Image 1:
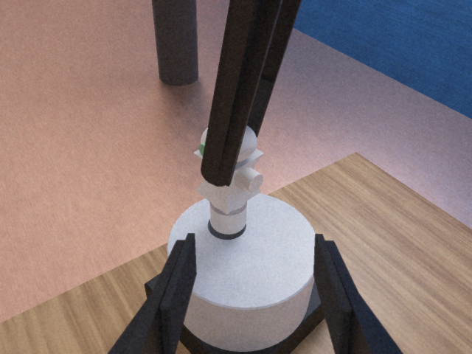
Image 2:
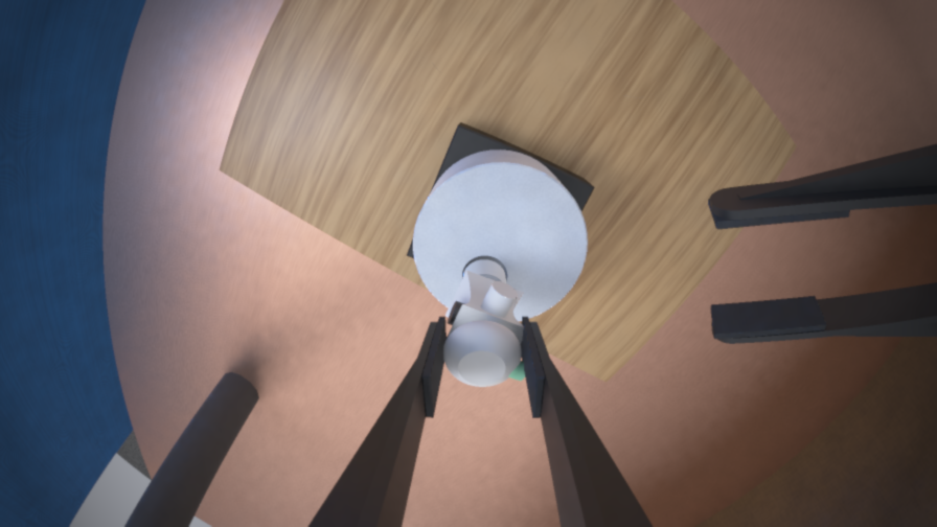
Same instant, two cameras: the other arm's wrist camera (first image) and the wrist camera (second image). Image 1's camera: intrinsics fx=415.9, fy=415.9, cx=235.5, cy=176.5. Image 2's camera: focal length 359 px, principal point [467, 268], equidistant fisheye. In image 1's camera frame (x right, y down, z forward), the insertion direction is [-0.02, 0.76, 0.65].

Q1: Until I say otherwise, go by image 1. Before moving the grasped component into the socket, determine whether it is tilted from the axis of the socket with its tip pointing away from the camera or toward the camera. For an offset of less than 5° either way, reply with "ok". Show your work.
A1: If it were straight, the grasped component would be seen about 44° from end-on
It's seen about 44° from end-on
Its rear end leans 44 - 44 = 0°
Final answer: ok
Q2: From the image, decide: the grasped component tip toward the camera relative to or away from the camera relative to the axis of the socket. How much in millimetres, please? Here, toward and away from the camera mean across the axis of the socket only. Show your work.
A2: Image 1: tip at [228, 221], socket at [226, 225]
Image 2: tip at [484, 277], socket at [484, 276]
Let g be the gap along the axis, d the offset away from image 1's camera, and s the offset to the right in image 1
s ≈ 0.7 mm
In image 1 it looks 1.8 mm out along the axis: 0.68 g + 0.73 d = 1.8
In image 2 it looks -0.2 mm across the axis (right is positive): -0.92 d - 0.39 s = -0.2
Solving: g = 2.7 mm, d = -0.1 mm
Final answer: Toward, 0.1 mm
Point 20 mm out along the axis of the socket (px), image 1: [227, 198]
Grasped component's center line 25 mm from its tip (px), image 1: [228, 187]
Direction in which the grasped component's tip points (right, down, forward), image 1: [-0.02, 0.77, 0.64]
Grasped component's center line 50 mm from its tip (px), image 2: [482, 348]
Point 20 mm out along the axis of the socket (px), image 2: [484, 298]
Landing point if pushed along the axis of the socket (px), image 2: [484, 275]
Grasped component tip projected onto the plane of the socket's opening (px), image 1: [228, 225]
